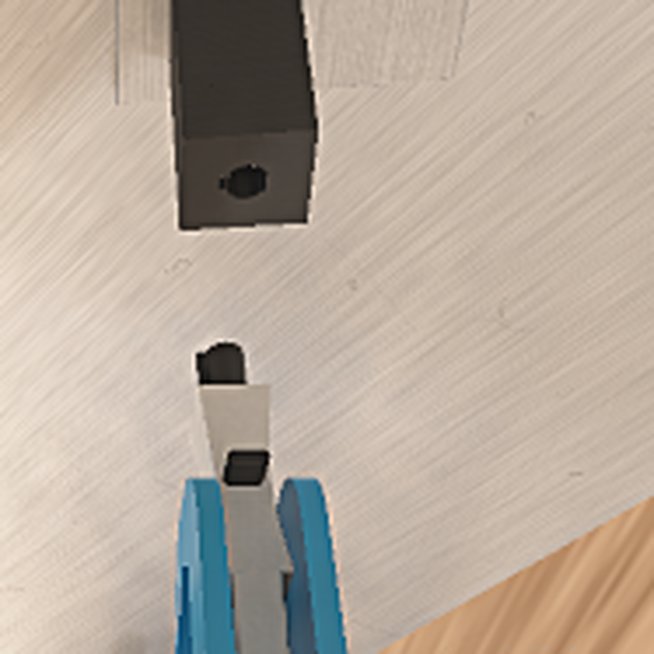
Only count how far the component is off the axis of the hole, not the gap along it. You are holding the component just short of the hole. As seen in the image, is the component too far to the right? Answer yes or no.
No
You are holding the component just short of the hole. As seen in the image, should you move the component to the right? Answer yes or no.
Yes
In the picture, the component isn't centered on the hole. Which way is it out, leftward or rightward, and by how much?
Leftward, 3.6 mm
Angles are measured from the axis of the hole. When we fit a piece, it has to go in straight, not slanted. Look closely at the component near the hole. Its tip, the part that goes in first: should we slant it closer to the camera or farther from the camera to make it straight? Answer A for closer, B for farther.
B
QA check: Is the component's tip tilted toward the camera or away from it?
The tip is tilted 3° toward the camera.
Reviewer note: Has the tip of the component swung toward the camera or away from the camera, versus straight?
The tip has swung 3° toward the camera.
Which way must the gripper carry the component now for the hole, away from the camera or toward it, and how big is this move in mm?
Away from the camera, 5.1 mm.
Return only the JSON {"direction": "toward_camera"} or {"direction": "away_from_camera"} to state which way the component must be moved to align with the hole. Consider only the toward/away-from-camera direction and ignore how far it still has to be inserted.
{"direction": "away_from_camera"}
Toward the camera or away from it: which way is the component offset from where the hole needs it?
Toward
